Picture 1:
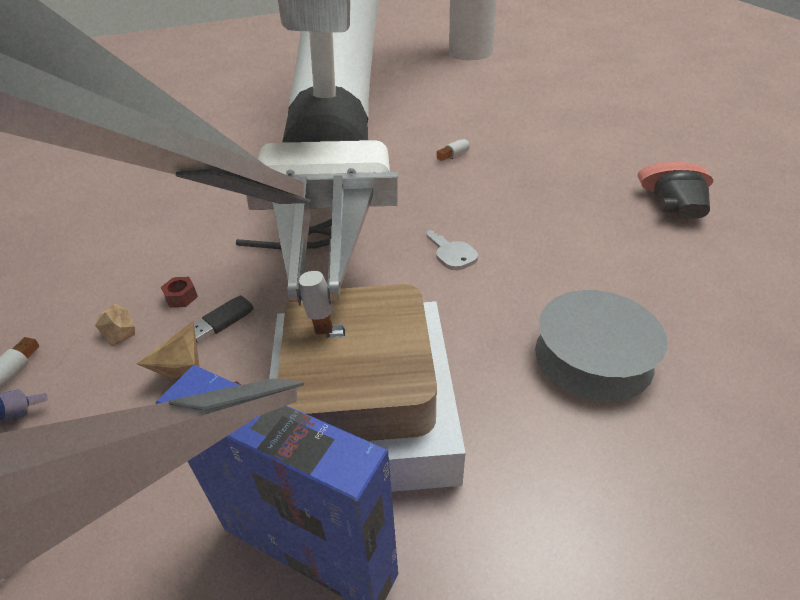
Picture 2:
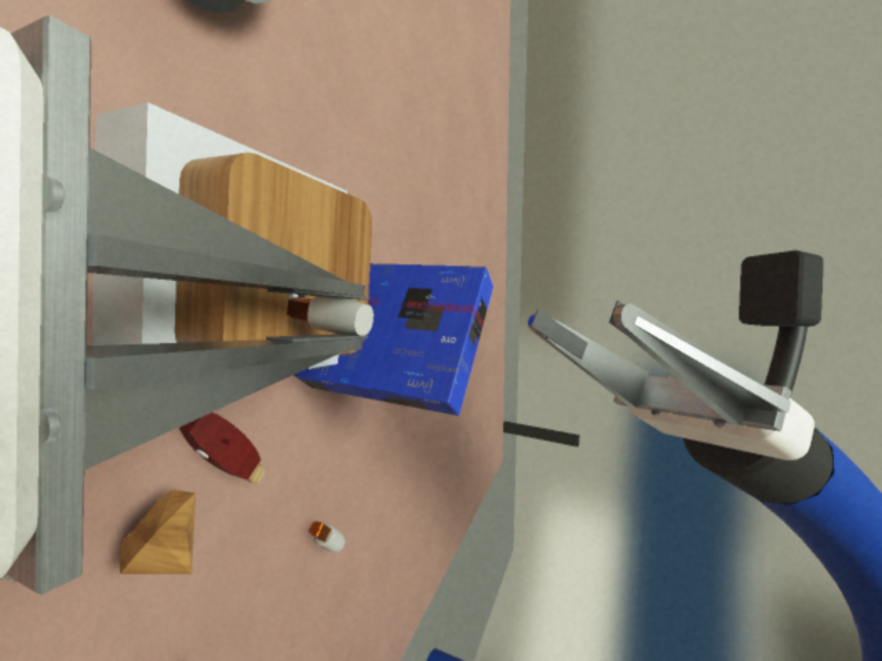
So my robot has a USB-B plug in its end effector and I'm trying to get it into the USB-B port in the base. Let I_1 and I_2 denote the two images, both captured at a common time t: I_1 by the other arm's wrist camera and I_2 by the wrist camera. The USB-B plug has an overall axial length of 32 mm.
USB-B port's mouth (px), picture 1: (336, 331)
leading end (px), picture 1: (324, 328)
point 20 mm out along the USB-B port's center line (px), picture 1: (331, 300)
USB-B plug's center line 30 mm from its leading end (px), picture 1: (311, 281)
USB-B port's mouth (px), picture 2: (297, 292)
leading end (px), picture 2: (294, 307)
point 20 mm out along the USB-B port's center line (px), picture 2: (340, 295)
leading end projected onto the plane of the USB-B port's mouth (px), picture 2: (293, 307)
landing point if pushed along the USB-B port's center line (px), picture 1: (324, 329)

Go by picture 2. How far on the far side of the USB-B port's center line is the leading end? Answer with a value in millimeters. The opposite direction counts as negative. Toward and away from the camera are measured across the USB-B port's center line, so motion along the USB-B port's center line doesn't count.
-1.6

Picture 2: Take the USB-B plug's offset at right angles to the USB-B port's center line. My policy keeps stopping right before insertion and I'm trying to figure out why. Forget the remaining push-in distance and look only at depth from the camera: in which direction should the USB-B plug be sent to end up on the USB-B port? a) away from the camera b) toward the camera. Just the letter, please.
a

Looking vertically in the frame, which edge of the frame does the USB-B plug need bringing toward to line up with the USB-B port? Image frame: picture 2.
The top edge

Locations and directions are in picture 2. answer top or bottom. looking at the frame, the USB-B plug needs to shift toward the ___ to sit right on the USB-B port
top

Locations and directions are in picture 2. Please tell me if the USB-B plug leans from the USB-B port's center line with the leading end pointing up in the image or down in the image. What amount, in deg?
up, 4 degrees

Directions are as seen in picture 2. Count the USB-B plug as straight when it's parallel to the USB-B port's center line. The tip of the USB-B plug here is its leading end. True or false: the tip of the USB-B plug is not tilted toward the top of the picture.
False
